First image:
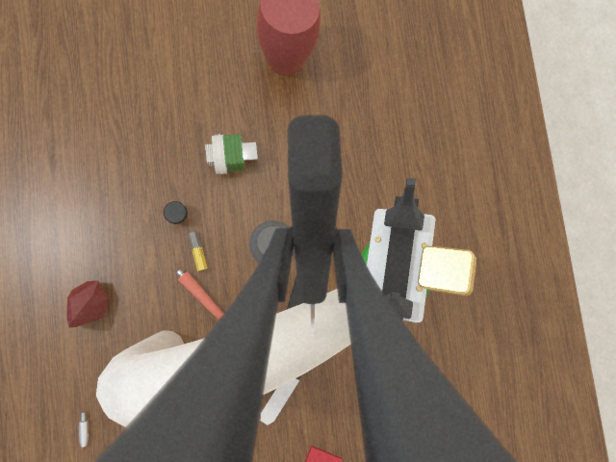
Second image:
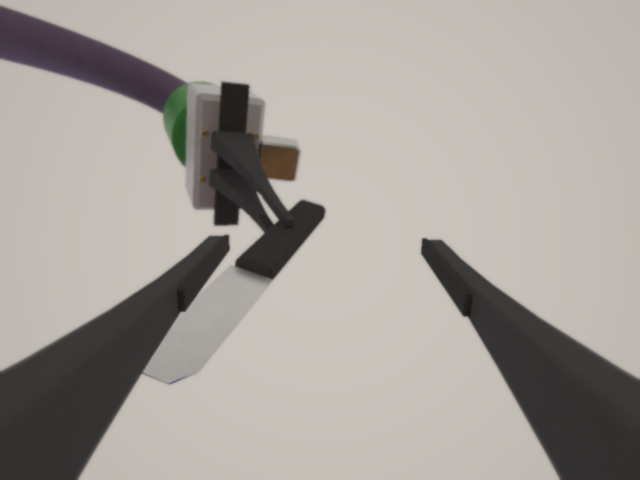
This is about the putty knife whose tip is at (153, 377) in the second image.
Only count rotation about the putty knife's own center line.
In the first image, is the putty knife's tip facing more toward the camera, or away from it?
Away

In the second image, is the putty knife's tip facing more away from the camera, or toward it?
Toward
